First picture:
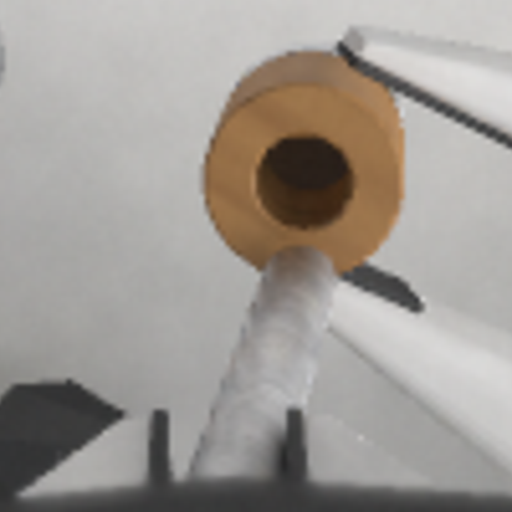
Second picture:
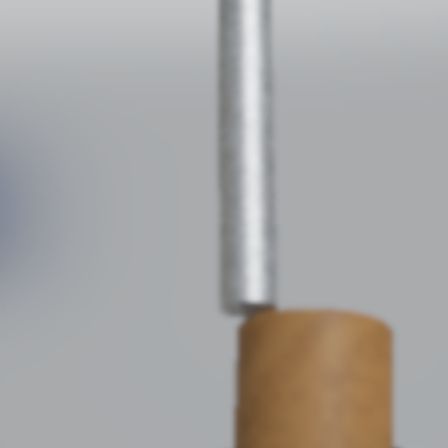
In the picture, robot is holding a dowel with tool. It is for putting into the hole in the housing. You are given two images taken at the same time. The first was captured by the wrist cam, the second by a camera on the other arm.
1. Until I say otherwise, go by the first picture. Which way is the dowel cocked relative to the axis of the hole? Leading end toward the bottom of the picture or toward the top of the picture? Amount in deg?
up, 1.5°
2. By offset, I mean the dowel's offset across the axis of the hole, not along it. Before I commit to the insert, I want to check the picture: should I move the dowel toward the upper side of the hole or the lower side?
Move it toward the upper side in the picture.
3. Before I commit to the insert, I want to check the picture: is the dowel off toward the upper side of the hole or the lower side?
It's off toward the lower side in the picture.
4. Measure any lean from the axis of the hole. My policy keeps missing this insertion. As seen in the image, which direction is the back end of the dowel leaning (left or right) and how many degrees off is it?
Left, 2.5 degrees
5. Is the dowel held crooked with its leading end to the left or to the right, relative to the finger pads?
right
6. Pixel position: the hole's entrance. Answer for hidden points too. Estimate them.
(303, 182)
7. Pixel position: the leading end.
(299, 280)
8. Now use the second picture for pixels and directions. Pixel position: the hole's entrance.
(315, 327)
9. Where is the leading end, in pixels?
(248, 309)
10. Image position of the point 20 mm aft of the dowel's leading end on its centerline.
(246, 132)
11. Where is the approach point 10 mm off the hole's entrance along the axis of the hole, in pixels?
(316, 238)
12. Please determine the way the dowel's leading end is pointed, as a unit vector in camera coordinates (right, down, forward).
[0.03, 0.94, -0.34]
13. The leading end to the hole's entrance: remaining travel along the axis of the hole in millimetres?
1 mm
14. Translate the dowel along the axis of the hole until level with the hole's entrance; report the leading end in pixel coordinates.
(248, 317)
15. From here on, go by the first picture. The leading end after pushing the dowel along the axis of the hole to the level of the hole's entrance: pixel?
(300, 278)
